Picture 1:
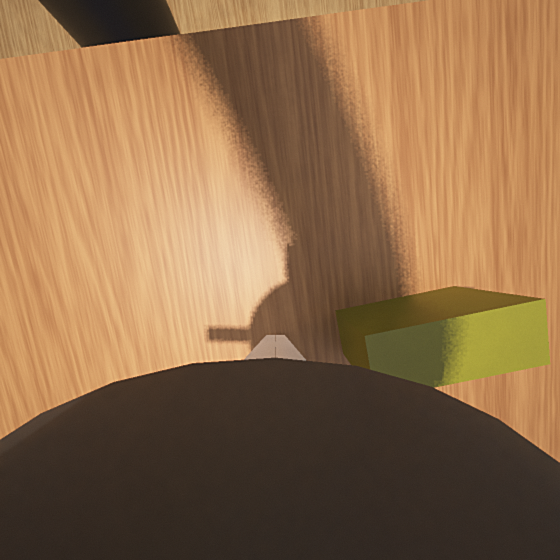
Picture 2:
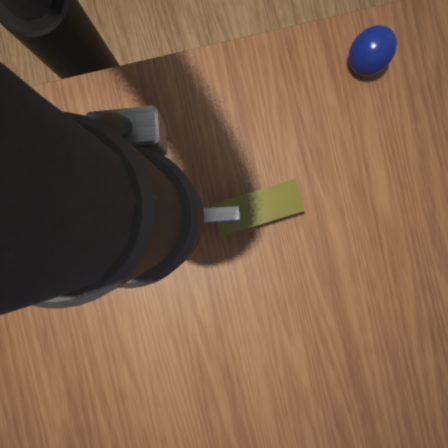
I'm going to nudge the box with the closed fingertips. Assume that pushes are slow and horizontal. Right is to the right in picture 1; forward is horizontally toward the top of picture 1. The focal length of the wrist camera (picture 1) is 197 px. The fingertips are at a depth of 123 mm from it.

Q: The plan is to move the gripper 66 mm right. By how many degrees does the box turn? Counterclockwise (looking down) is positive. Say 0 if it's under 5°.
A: 0

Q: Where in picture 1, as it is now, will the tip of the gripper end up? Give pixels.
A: [381, 339]

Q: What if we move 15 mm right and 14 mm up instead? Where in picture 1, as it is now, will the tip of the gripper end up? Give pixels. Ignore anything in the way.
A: [302, 349]
